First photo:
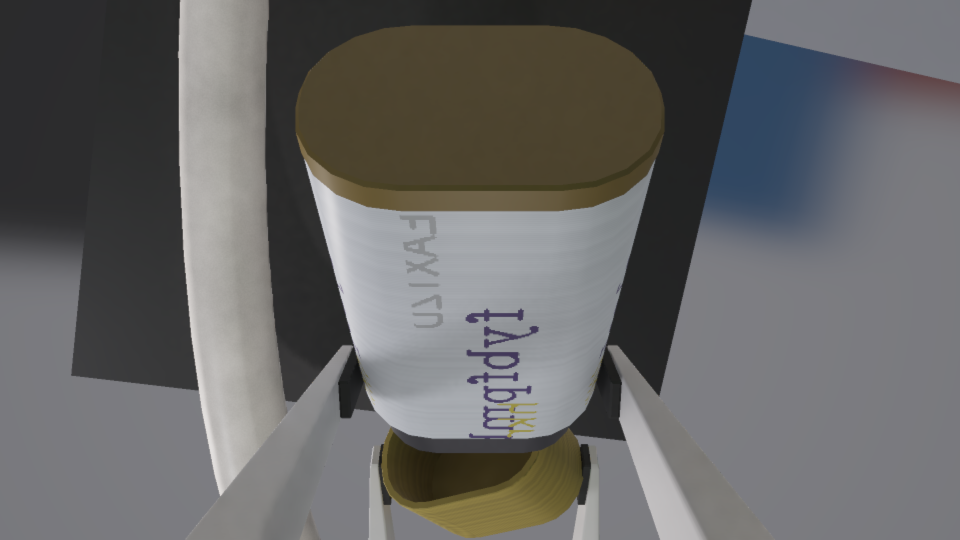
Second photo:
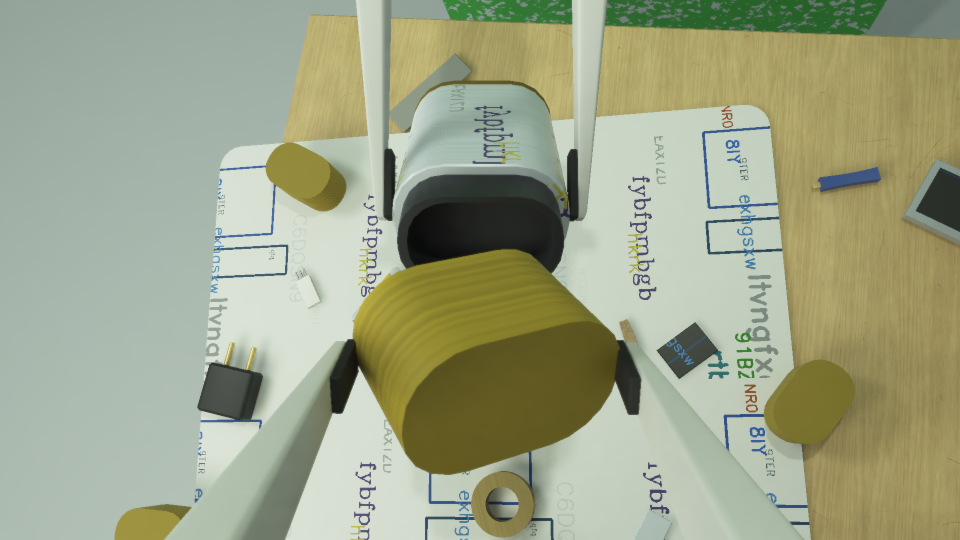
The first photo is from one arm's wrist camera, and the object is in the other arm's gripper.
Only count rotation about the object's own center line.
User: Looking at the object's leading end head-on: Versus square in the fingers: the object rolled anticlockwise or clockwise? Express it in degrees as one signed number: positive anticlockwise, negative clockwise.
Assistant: 4
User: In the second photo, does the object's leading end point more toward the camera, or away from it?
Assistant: Away
